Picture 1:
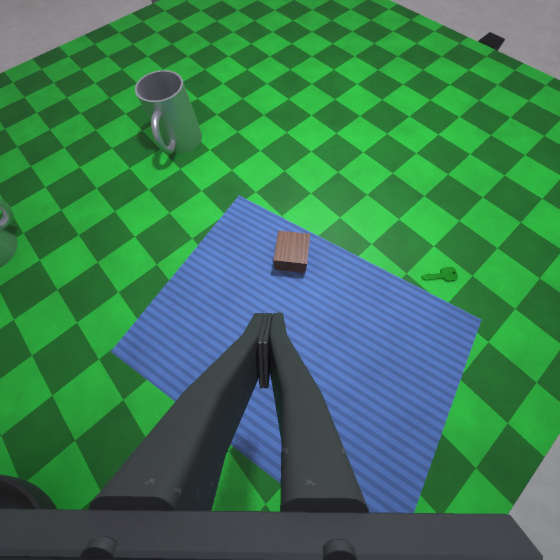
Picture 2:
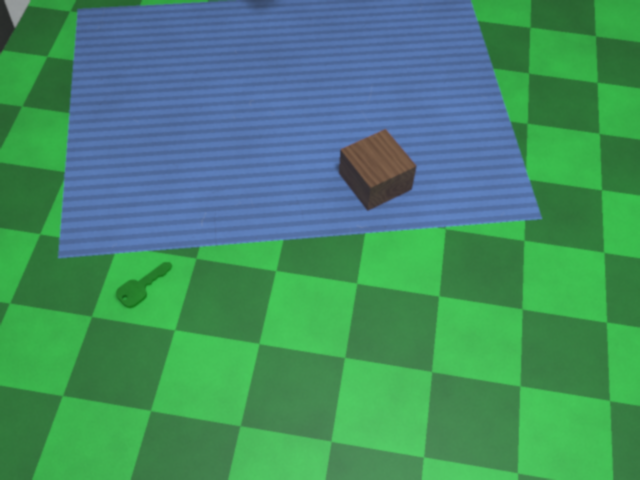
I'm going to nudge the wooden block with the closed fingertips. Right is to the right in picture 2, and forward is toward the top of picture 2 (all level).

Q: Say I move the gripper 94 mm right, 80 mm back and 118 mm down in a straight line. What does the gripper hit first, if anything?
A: Nothing
